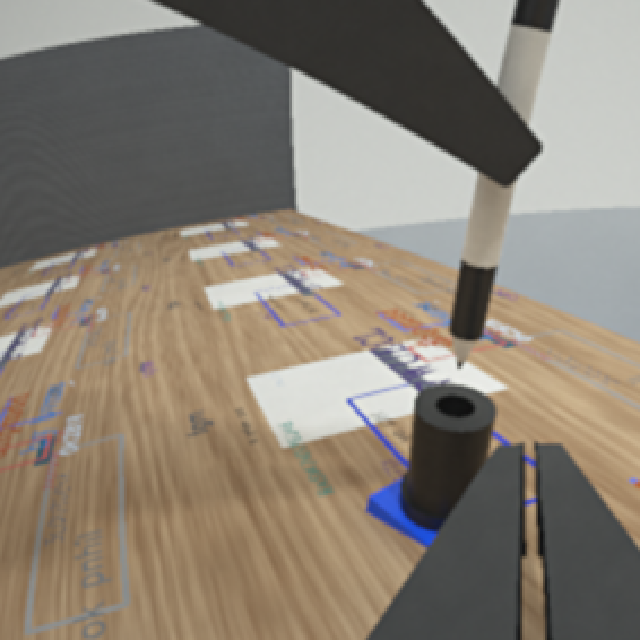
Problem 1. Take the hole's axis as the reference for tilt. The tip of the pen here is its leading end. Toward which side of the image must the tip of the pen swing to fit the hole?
Right
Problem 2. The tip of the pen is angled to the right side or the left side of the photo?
It is angled to the left side.
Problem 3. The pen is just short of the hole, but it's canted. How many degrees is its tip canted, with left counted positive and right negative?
+2°
